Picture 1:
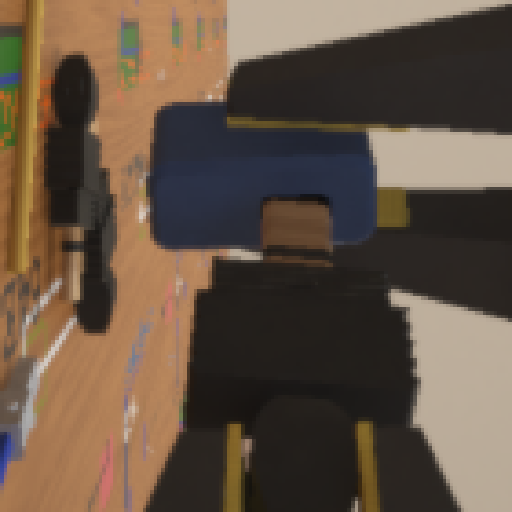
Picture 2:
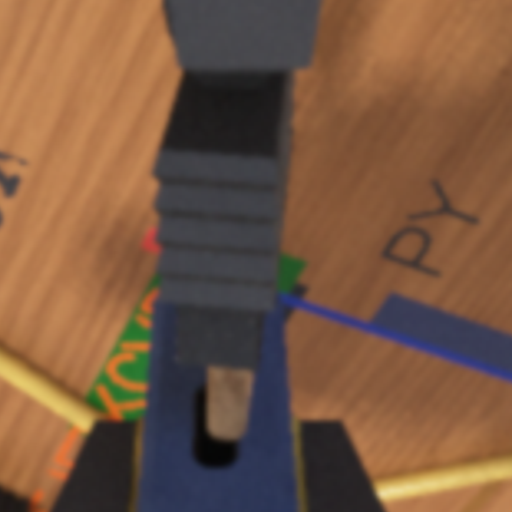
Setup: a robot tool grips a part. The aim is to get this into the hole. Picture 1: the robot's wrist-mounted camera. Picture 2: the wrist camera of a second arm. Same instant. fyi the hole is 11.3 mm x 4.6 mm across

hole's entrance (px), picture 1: (295, 208)
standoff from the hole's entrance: 3.8 mm
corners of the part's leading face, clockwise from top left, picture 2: (219, 366), (252, 369), (244, 440), (207, 436)
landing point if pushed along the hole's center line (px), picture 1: (294, 200)
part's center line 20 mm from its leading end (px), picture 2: (232, 270)
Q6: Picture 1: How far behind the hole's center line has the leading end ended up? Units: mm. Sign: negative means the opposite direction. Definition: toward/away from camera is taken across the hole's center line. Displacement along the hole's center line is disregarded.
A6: -1.8
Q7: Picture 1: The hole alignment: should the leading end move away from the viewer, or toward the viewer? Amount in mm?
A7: 1.8 mm away
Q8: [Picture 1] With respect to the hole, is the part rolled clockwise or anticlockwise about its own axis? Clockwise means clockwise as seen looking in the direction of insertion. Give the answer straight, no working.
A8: clockwise
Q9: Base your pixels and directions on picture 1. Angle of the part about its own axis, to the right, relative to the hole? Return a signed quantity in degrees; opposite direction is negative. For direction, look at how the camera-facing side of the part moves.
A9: 7
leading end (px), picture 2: (231, 402)
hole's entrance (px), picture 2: (215, 423)
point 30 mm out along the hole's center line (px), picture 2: (215, 233)
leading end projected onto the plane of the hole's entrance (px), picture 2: (230, 423)
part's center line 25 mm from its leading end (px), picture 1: (298, 311)
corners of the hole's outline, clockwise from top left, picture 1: (261, 198), (328, 195), (328, 218), (262, 221)
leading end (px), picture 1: (296, 212)
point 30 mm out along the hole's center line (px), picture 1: (307, 326)
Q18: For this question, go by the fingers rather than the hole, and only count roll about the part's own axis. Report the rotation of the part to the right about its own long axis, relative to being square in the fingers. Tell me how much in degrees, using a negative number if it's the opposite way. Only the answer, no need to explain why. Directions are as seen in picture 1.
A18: 7
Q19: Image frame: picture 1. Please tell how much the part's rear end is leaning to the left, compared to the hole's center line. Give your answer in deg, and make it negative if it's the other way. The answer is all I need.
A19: 3
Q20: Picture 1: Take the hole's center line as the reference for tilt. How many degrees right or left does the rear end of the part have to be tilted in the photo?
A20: 3° right.
